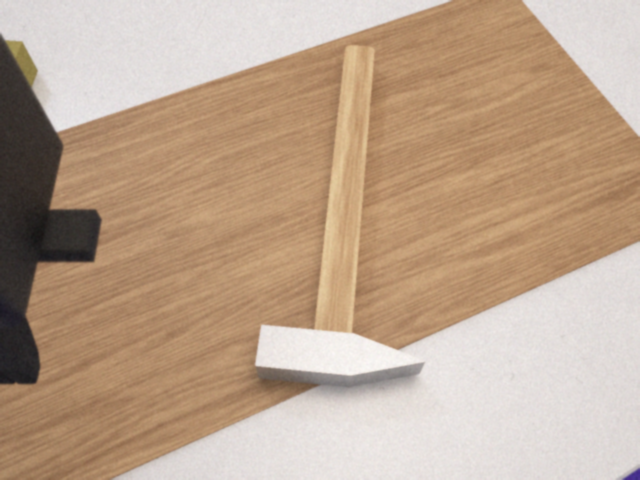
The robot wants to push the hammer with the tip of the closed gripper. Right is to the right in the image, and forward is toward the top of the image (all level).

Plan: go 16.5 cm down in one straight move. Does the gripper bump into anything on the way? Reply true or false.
true
